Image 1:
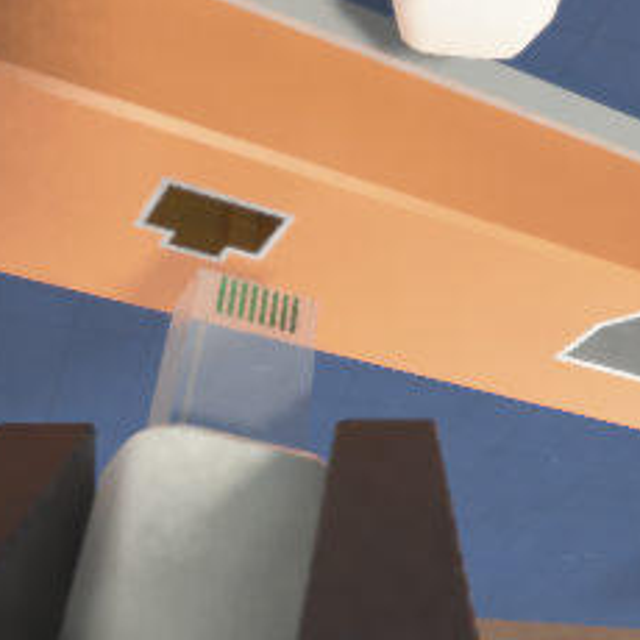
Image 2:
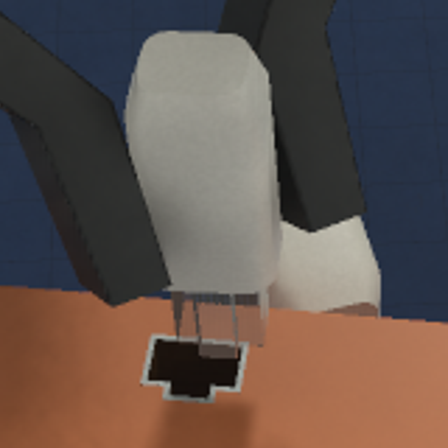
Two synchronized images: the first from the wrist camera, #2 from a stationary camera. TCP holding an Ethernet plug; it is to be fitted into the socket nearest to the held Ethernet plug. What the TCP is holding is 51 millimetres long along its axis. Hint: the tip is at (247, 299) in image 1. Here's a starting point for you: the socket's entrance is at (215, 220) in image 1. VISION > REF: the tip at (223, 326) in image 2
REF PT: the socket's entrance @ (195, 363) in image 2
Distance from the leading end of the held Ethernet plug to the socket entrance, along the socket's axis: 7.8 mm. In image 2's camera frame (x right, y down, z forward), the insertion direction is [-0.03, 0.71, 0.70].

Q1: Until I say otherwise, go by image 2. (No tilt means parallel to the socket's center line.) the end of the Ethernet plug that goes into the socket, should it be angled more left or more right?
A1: left
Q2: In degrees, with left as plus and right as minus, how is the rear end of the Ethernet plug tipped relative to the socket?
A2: +2°
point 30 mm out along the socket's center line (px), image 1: (158, 572)
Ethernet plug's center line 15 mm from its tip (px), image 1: (220, 471)
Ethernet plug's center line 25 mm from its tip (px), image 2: (209, 204)
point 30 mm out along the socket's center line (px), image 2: (185, 219)
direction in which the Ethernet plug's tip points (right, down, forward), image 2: [0.00, 0.71, 0.70]
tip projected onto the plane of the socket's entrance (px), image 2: (225, 361)
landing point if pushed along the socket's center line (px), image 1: (256, 228)
